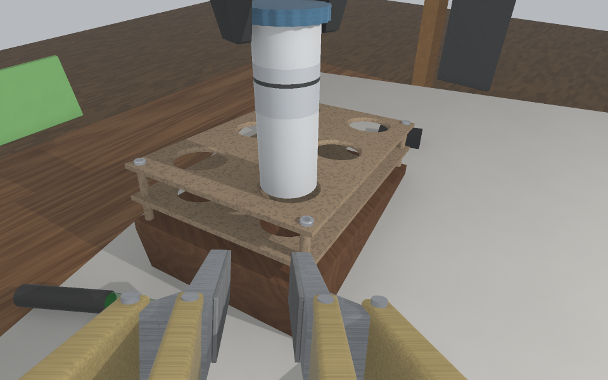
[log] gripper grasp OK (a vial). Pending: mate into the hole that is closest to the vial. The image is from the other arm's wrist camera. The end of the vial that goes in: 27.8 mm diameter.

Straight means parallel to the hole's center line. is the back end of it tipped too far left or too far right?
left
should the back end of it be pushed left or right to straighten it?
right
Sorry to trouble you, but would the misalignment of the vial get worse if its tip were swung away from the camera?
Yes
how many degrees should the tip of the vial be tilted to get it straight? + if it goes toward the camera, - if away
+3°
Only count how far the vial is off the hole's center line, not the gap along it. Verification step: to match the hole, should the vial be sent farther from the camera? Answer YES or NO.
YES
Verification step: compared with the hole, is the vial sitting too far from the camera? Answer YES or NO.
NO
